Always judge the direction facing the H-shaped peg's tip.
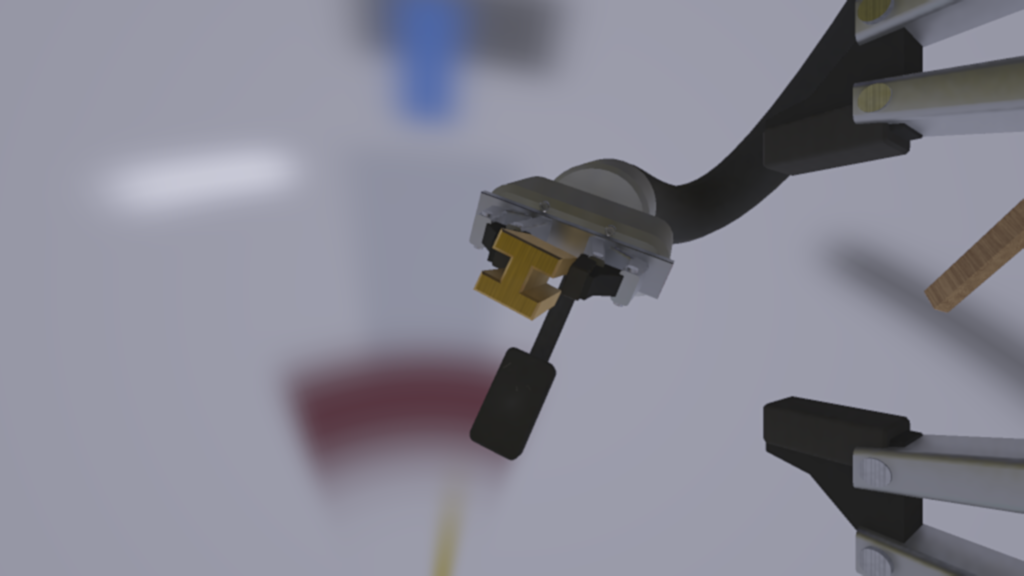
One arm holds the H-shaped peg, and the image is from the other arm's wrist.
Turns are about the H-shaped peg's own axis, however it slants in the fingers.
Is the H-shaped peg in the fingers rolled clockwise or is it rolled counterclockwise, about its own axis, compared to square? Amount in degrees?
Clockwise, 5°

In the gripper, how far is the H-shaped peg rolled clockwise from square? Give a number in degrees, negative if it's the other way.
5
